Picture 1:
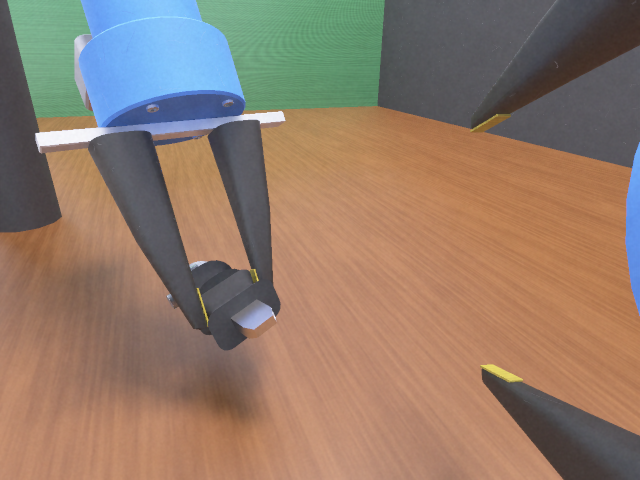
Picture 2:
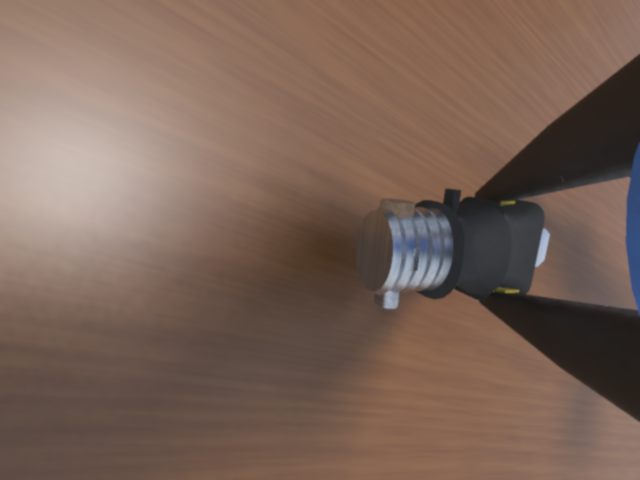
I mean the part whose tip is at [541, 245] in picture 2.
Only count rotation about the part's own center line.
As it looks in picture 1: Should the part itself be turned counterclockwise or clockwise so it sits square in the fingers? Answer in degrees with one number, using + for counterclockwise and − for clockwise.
-16
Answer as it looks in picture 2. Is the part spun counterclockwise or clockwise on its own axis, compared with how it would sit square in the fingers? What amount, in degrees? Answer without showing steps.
16° clockwise
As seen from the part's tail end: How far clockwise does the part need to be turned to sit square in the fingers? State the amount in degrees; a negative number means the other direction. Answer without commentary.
-16
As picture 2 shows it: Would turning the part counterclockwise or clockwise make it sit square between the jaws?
Counterclockwise
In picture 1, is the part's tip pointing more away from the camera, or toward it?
Toward
